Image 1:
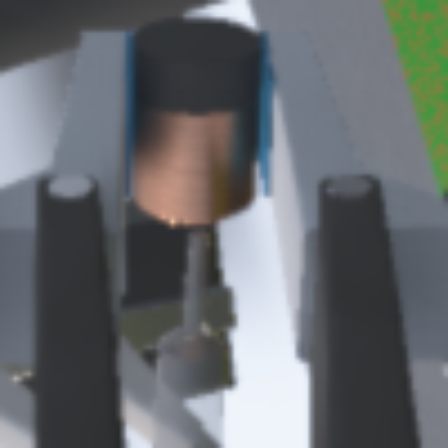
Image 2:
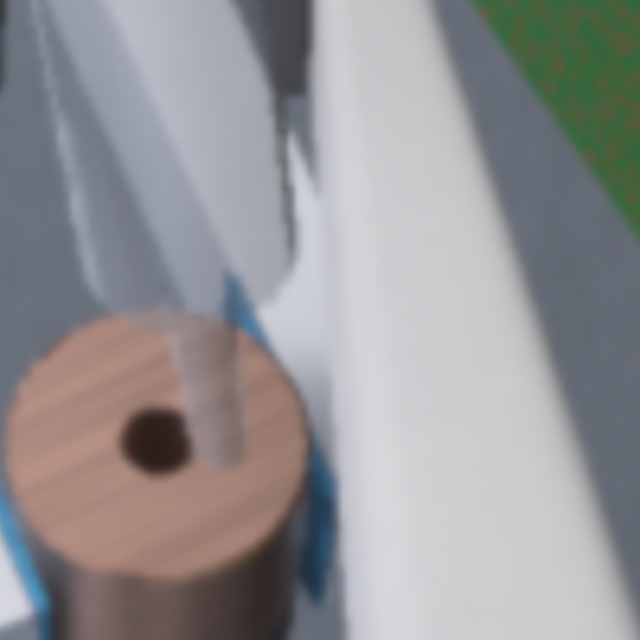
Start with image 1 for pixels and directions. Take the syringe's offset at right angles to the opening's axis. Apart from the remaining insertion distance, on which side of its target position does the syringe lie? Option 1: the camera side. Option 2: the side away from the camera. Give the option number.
2

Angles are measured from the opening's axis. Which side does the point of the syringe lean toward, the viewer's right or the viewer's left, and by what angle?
The viewer's right, 2.1°

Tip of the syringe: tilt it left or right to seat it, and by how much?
Left by 2.1°

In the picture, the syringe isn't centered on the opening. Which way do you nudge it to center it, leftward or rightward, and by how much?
Leftward, 1 mm

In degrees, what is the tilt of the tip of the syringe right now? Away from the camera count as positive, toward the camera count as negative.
+9.3°
